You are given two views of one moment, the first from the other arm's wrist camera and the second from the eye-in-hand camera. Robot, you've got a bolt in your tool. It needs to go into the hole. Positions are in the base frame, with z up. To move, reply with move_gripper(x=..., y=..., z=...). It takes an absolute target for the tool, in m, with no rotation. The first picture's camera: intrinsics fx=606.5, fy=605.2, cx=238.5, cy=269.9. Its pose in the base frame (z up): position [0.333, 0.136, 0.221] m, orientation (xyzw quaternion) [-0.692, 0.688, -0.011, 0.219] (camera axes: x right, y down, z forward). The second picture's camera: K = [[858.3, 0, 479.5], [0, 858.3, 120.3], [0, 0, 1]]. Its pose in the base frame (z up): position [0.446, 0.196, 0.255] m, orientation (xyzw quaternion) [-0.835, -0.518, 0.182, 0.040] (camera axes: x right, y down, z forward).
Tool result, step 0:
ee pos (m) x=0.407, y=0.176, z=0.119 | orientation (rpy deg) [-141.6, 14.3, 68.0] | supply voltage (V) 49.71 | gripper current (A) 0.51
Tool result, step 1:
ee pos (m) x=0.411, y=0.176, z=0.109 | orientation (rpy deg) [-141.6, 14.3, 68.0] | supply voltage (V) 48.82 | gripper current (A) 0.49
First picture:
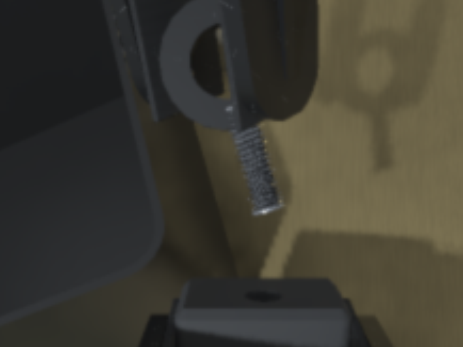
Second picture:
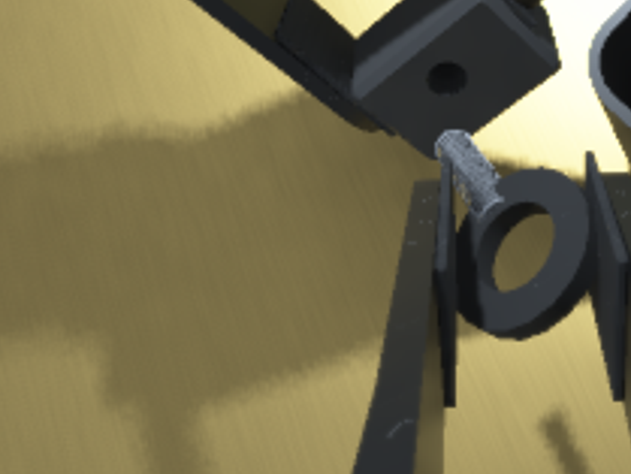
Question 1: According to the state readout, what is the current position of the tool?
x=0.411, y=0.176, z=0.109

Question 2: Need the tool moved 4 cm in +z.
move_gripper(x=0.411, y=0.176, z=0.149)

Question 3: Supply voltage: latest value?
48.82 V
